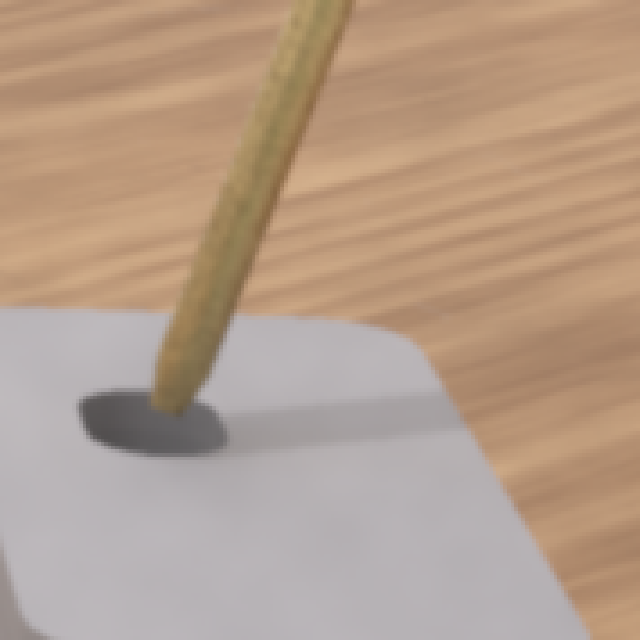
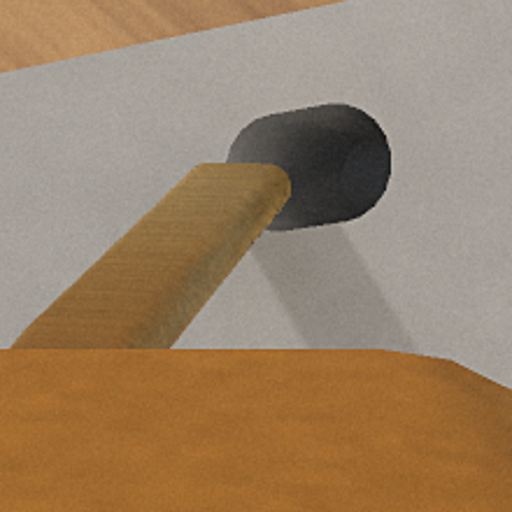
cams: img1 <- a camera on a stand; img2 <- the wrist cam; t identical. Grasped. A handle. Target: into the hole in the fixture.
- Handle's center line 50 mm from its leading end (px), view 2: x=109, y=326
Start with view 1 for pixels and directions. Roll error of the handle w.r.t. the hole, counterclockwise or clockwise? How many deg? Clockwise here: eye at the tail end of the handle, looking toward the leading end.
Clockwise, 11°
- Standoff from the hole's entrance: 3.1 mm
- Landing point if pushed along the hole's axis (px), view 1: x=162, y=443
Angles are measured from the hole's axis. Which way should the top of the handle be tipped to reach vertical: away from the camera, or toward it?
toward
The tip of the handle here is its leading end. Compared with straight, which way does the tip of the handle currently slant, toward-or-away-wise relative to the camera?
Toward the camera
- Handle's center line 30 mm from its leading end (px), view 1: x=298, y=67
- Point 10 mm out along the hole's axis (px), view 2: x=269, y=163
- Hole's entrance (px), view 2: x=306, y=167
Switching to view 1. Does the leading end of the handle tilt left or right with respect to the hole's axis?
Left
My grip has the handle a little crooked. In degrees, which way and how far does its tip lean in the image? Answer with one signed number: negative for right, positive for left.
16°
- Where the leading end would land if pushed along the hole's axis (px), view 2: x=258, y=177
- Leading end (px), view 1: x=166, y=408
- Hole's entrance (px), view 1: x=152, y=423
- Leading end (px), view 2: x=247, y=176
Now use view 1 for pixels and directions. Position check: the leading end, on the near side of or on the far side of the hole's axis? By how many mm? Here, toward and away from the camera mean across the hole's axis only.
Near side, 5.3 mm
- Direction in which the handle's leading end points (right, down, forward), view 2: [0.30, -0.17, 0.94]
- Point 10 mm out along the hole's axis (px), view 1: x=163, y=309
